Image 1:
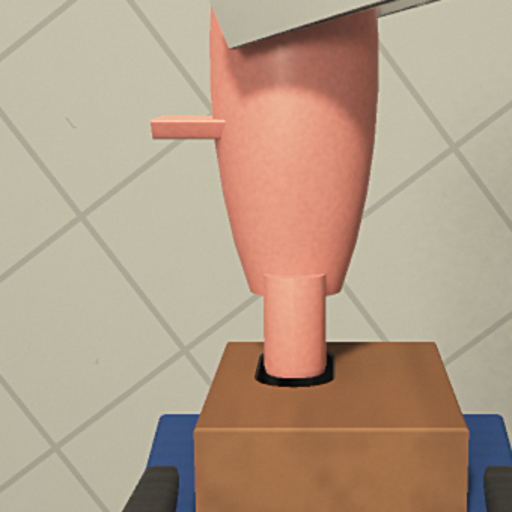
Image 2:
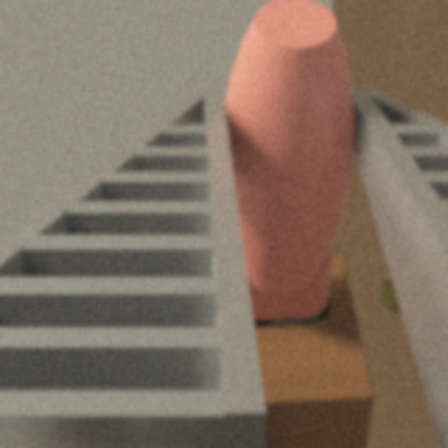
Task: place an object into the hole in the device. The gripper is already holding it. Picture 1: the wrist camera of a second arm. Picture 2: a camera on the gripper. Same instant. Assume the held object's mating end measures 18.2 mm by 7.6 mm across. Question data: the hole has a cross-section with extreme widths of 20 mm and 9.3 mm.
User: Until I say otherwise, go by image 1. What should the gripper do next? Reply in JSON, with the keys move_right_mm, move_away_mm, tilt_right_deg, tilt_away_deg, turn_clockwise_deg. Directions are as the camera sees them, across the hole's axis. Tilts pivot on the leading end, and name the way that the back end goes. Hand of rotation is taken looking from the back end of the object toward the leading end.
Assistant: {"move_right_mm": 0.0, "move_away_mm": -0.6, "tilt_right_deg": 0, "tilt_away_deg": 0, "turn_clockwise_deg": 0}
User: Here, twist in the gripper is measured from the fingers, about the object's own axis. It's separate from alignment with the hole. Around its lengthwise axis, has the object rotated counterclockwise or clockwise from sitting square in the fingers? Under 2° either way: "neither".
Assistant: Counterclockwise
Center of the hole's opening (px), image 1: (296, 366)
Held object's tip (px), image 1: (296, 361)
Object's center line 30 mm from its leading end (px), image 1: (294, 120)
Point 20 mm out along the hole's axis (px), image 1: (295, 208)
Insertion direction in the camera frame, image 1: [0.00, 0.97, 0.24]
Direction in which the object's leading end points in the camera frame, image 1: [0.00, 0.97, 0.24]
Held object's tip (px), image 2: (276, 301)
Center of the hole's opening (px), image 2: (272, 303)
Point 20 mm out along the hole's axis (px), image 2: (277, 227)
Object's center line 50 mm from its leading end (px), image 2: (290, 92)
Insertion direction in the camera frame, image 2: [0.01, 0.82, 0.57]
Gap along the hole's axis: 1 mm
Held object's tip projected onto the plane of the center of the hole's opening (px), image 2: (276, 303)
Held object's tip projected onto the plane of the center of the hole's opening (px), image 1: (296, 365)
